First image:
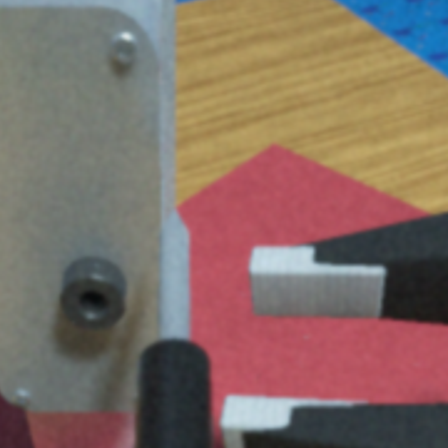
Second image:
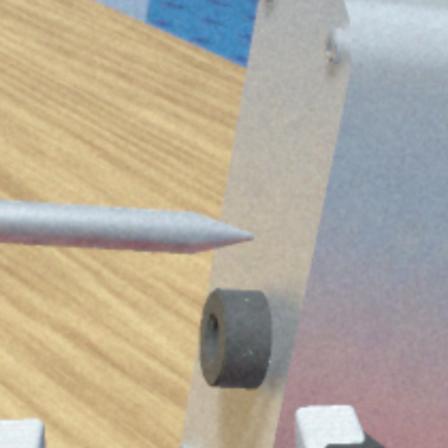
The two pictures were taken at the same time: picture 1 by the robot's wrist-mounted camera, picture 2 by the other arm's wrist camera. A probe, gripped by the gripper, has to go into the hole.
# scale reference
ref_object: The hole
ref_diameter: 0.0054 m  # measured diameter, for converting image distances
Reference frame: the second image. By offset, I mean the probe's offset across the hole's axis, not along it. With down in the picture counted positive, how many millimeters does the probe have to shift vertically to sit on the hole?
13 mm

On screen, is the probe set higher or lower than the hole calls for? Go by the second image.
higher

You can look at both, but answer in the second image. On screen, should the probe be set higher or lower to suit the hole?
lower

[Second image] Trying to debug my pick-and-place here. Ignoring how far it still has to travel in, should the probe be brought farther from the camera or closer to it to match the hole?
Farther
